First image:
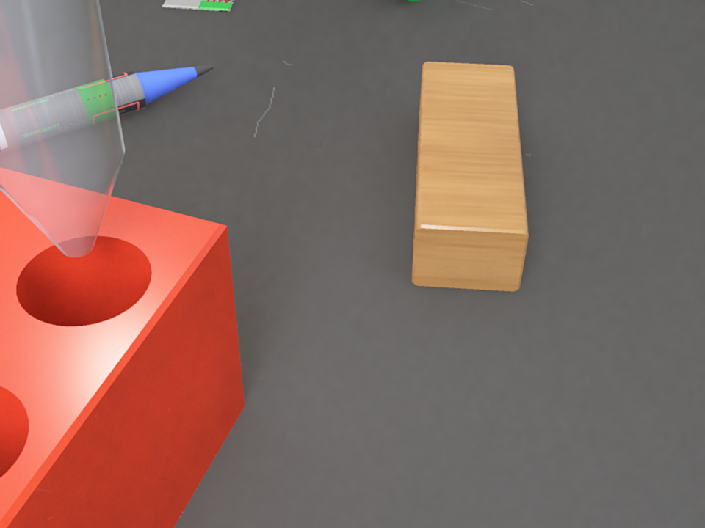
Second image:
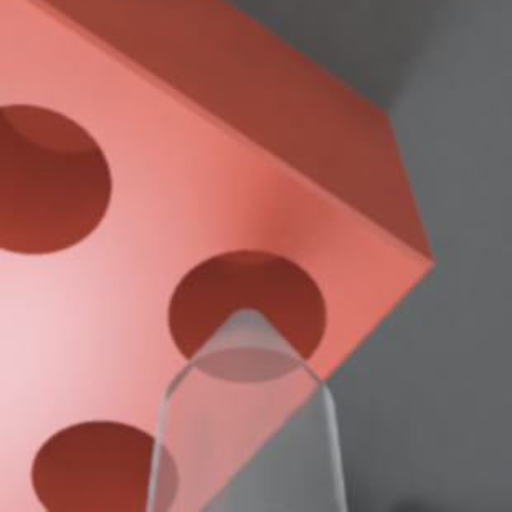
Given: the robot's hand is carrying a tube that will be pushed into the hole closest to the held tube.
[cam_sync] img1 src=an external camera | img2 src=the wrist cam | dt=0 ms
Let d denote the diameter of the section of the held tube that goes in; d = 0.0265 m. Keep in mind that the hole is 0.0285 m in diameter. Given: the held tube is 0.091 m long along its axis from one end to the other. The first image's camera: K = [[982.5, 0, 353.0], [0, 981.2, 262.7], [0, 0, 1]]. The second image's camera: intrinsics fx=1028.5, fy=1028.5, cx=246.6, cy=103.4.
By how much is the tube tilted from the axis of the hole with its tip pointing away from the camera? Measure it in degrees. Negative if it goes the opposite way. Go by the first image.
0
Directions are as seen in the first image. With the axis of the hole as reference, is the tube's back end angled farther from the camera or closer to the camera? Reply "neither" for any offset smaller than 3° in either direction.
neither
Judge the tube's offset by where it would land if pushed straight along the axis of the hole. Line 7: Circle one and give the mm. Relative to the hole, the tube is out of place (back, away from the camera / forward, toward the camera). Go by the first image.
Back, away from the camera, 3.1 mm
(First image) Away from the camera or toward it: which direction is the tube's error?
Away from the camera.
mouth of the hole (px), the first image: x=84, y=279
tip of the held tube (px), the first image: x=77, y=247
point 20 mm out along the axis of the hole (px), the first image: x=67, y=206
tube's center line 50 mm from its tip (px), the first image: x=28, y=36
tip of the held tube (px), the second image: x=246, y=325
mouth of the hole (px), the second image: x=247, y=318
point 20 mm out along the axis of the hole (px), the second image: x=247, y=391
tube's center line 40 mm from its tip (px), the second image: x=246, y=500
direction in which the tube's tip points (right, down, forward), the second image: [0.00, -0.39, 0.92]
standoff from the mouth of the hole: 6.5 mm
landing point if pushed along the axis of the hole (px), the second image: x=246, y=303
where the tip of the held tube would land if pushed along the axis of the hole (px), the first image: x=83, y=269
